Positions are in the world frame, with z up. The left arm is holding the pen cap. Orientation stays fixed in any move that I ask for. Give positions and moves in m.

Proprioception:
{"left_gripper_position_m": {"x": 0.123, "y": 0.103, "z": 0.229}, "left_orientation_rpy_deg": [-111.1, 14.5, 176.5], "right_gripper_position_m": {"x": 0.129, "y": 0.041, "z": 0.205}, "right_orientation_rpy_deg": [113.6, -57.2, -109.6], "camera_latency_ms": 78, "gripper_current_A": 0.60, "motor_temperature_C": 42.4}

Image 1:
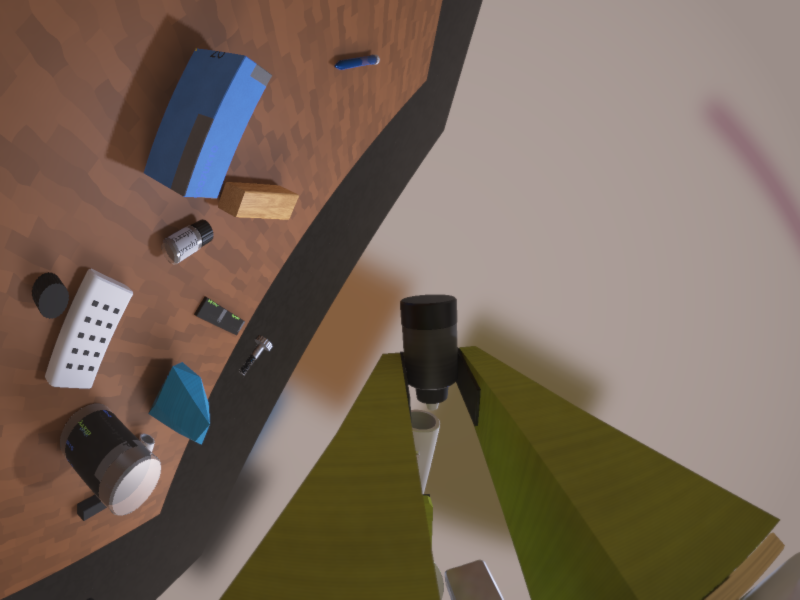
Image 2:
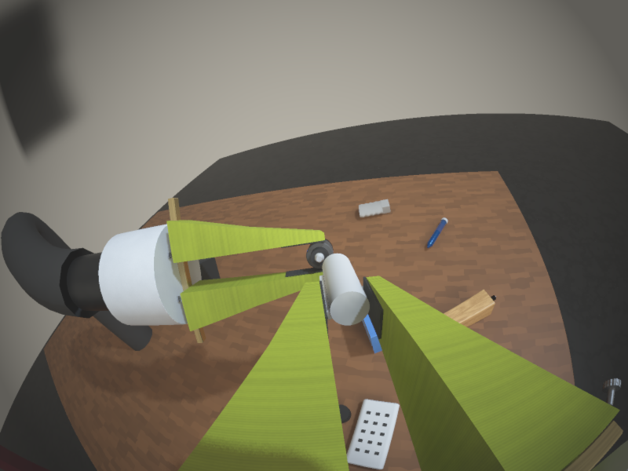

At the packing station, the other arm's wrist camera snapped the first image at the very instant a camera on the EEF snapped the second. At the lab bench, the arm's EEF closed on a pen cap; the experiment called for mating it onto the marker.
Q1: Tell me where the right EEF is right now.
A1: {"x": 0.129, "y": 0.041, "z": 0.205}
